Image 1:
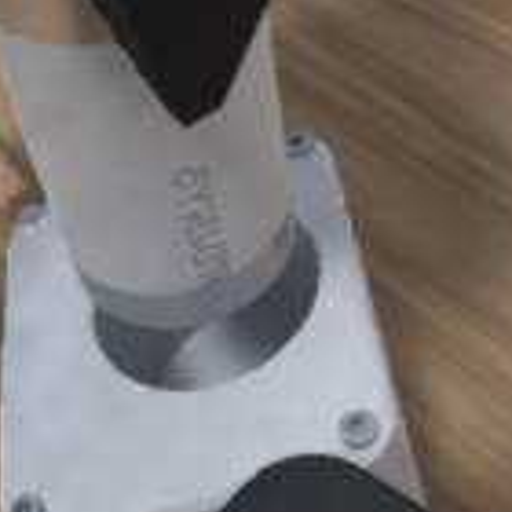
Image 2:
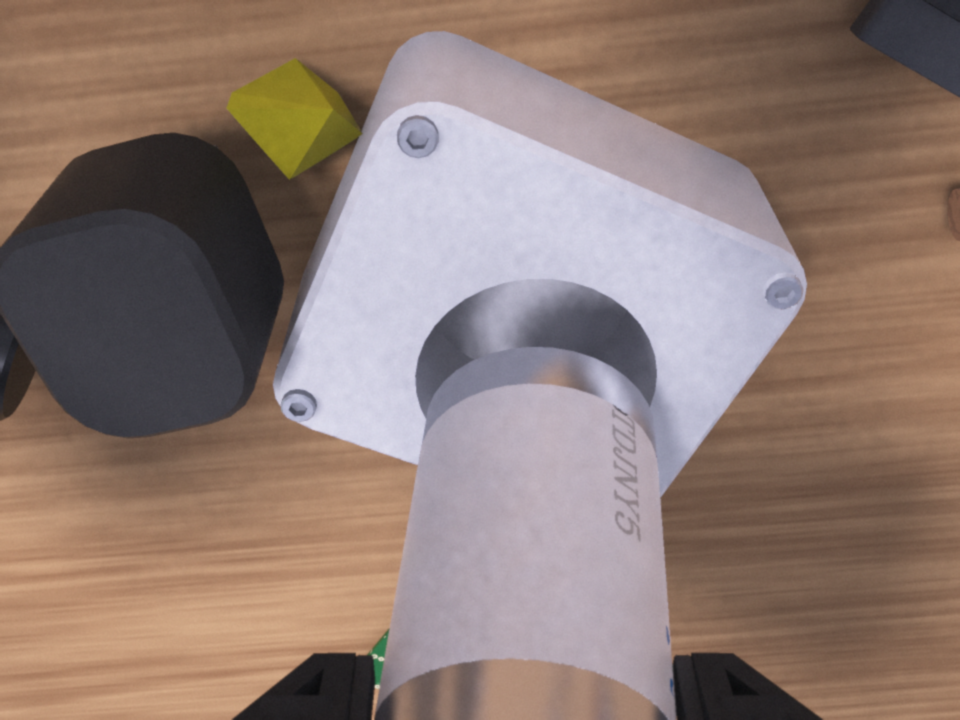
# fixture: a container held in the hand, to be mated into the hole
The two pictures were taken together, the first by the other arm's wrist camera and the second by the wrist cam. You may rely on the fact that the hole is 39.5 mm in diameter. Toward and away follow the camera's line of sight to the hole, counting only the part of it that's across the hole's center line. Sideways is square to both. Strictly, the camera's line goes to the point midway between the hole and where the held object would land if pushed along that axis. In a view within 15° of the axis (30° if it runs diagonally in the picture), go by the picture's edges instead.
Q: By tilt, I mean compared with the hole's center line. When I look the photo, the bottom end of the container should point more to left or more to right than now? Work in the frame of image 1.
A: right
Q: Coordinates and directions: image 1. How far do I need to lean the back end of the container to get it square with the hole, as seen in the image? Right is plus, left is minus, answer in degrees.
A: -6°
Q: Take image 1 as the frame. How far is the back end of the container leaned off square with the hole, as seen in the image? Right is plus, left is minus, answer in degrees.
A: 6°
